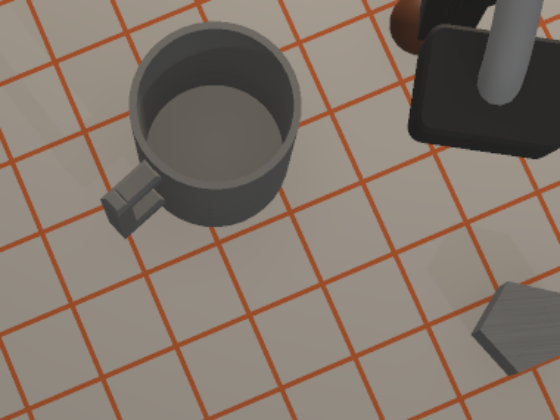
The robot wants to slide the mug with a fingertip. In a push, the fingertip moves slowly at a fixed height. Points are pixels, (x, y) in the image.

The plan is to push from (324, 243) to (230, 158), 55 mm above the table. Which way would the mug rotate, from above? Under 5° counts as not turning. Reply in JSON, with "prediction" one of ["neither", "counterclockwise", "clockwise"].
{"prediction": "neither"}
